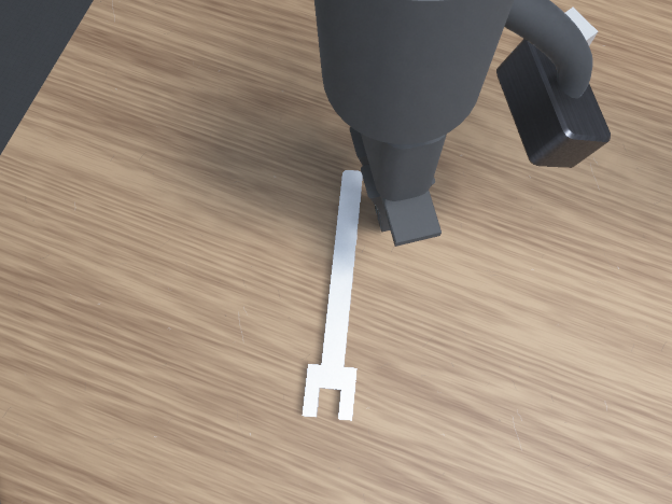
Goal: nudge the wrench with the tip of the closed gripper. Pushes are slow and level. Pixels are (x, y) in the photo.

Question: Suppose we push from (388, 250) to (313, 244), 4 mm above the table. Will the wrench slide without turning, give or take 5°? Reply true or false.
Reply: false
